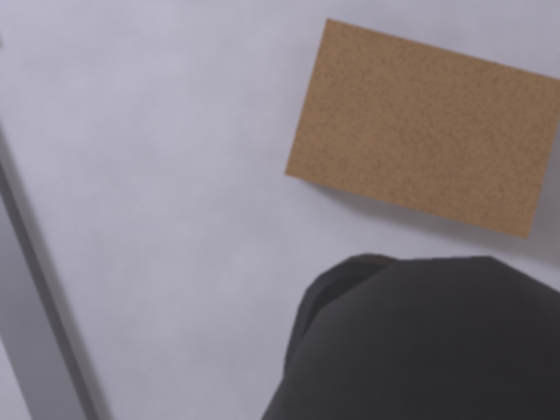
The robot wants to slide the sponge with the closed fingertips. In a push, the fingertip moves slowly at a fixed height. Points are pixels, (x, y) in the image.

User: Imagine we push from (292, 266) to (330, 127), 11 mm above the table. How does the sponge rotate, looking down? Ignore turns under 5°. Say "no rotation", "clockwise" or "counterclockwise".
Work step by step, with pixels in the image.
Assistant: In the image, it goes mostly up.
The center of mass is at (427, 130).
The push's line passes left of the center of mass.
Pushing up, left of the center of mass, turns it clockwise.
Answer: clockwise
